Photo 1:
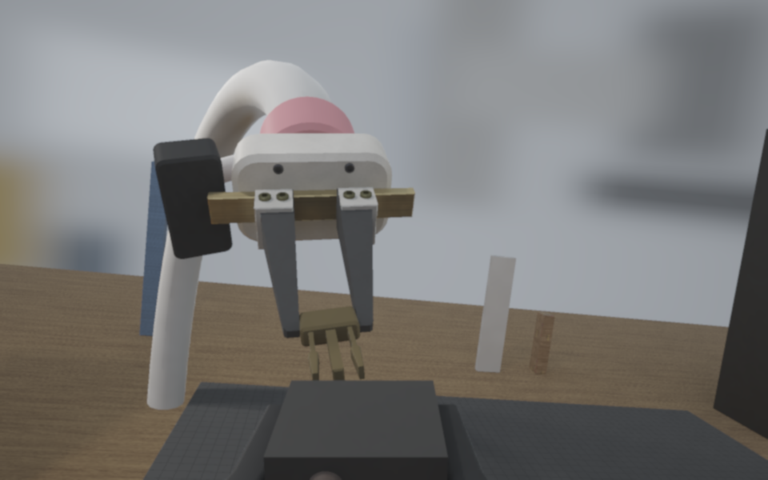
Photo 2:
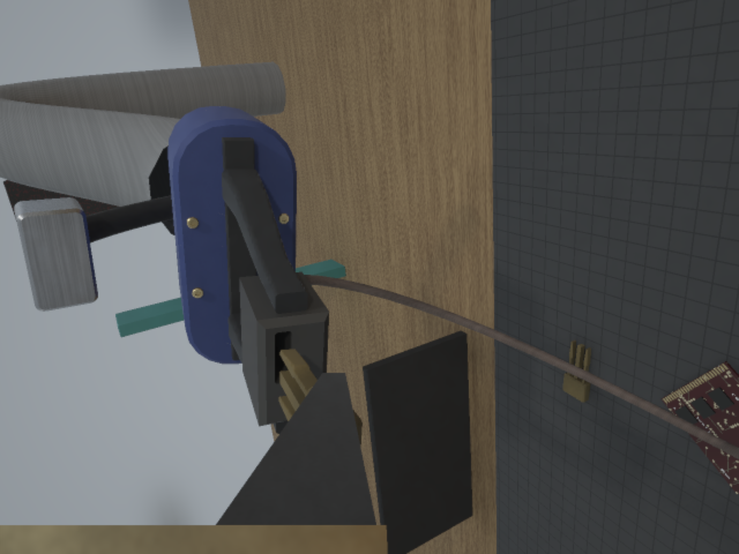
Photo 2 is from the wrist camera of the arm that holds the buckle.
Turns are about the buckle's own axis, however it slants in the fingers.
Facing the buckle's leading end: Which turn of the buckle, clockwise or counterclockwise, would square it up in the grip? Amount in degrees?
Clockwise, 4 degrees
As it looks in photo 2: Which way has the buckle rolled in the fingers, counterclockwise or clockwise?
Clockwise
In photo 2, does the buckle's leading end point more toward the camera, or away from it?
Away
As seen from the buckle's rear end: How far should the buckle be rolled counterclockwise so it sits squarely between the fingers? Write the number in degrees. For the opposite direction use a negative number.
+4
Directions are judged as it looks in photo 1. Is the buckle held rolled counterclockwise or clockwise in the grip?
Counterclockwise
